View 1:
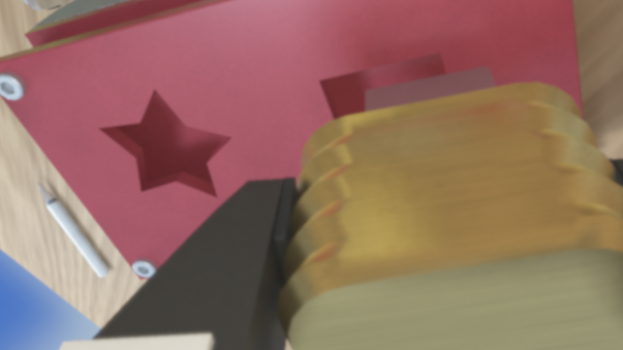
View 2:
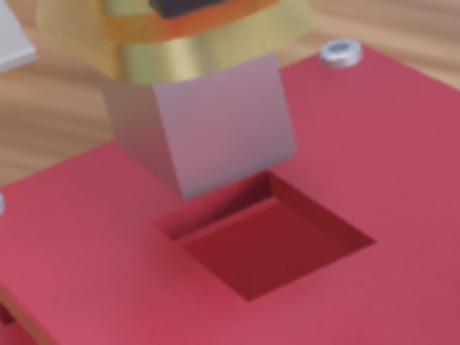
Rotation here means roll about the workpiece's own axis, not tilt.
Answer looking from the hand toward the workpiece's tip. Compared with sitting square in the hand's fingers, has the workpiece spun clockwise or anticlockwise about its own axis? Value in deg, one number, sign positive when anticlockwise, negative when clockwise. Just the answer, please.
8
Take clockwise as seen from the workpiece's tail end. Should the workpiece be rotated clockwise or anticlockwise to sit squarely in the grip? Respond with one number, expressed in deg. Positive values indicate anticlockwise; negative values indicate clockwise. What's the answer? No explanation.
-8
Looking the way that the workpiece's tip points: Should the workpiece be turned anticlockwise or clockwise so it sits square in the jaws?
clockwise
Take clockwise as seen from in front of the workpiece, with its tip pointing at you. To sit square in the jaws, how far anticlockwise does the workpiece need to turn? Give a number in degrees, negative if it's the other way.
8
